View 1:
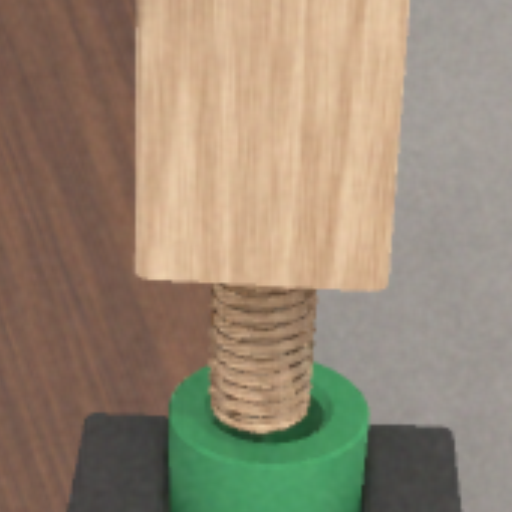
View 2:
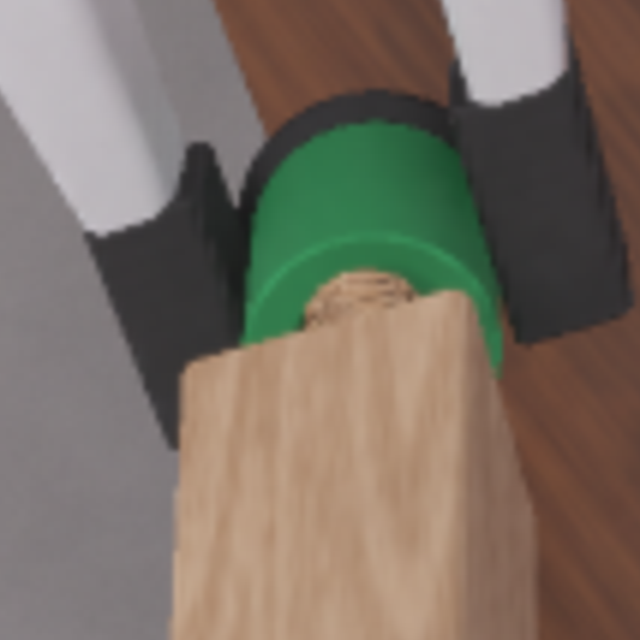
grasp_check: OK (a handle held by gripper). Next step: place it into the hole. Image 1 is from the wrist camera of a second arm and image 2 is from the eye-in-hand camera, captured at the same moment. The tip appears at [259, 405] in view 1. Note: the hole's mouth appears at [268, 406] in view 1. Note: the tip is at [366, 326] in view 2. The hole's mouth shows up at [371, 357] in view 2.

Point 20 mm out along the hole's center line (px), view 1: [276, 222]
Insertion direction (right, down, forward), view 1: [-0.01, 0.75, 0.66]
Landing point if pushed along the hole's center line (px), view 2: [367, 309]

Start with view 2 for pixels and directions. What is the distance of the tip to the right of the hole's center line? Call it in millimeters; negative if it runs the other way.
-0.4

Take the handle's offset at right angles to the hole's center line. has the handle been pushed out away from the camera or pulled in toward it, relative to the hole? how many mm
pulled in toward the camera, 4.1 mm

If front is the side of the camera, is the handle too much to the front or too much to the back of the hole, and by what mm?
Too much to the front, 4.1 mm.
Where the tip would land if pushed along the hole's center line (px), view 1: [258, 428]
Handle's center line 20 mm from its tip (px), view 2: [362, 463]
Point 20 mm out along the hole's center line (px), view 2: [369, 493]
